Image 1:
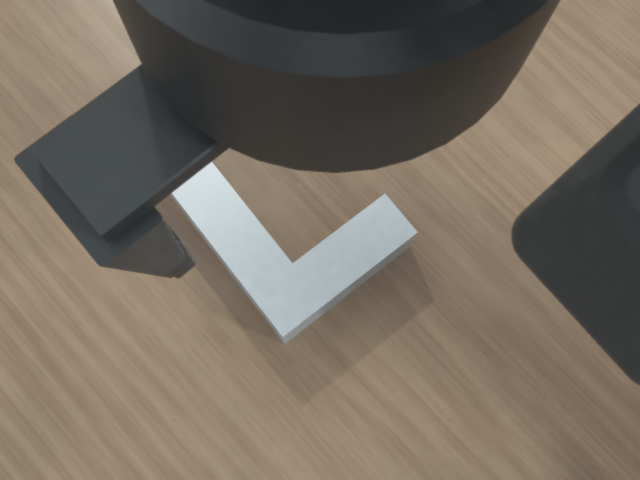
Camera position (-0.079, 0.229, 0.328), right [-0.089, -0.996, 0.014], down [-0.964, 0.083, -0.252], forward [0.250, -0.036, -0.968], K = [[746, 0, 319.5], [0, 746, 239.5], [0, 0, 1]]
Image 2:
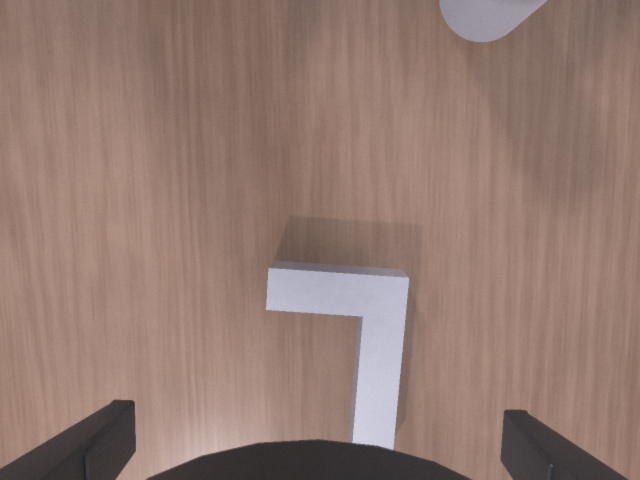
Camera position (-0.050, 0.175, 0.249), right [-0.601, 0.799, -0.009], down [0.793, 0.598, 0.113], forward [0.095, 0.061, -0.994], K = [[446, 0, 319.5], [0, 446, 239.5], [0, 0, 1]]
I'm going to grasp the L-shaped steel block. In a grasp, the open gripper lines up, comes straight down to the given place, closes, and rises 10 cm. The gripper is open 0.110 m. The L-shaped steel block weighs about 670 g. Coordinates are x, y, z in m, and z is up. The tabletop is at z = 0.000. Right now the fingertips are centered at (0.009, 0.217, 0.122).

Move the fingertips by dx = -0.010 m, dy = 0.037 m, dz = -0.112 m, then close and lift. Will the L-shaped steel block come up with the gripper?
Yes.

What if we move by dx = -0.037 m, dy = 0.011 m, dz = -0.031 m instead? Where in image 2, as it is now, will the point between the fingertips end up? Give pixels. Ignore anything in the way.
(405, 326)

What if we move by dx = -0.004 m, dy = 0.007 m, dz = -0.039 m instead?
(340, 379)

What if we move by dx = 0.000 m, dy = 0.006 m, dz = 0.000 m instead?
(333, 441)

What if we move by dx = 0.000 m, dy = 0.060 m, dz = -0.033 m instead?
(444, 474)

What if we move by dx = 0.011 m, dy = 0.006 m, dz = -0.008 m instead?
(312, 454)

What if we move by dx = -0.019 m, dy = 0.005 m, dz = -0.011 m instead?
(366, 377)

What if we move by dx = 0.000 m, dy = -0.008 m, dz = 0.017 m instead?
(294, 448)
